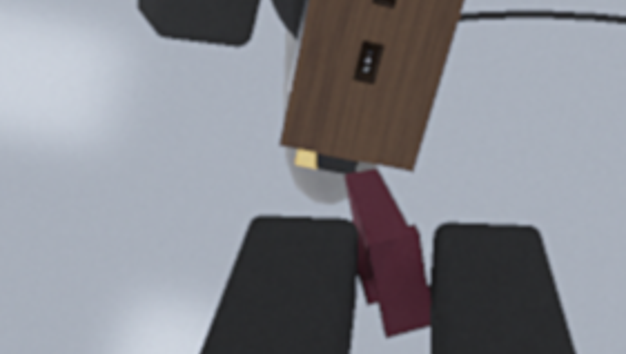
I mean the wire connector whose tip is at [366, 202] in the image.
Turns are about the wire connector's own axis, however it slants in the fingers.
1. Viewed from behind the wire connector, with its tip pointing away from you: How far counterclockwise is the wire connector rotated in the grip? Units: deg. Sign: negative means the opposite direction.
11
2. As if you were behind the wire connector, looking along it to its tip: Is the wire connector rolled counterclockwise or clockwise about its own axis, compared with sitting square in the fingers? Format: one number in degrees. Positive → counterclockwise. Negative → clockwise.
11
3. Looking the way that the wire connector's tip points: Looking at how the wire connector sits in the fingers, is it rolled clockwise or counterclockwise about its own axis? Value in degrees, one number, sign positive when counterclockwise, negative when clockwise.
11
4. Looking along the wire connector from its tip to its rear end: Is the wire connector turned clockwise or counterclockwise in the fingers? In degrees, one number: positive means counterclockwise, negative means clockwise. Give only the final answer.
-11
